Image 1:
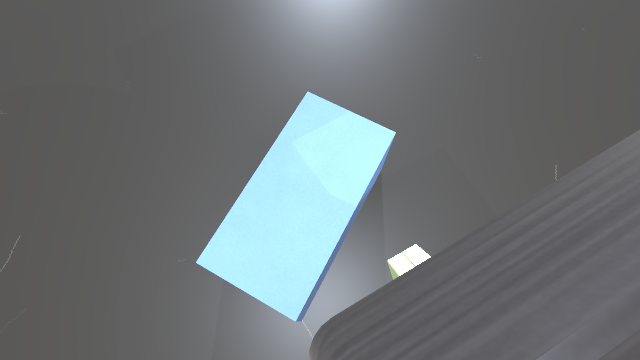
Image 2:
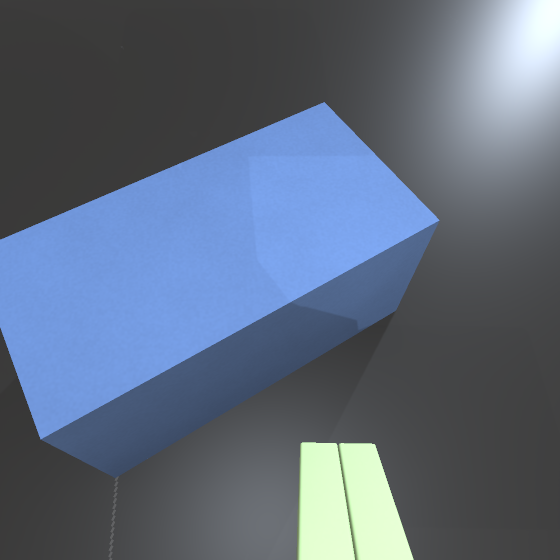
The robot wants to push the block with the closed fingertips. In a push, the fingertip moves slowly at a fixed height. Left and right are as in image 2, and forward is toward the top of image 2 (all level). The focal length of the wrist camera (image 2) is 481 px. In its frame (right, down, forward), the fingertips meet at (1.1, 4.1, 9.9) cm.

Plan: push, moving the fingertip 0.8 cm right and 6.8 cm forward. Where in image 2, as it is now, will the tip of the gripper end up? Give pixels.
(349, 216)

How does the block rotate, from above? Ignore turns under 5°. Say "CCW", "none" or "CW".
CCW

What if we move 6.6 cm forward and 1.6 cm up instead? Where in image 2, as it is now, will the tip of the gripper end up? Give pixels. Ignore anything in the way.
(326, 182)

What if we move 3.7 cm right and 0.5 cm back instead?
(519, 506)
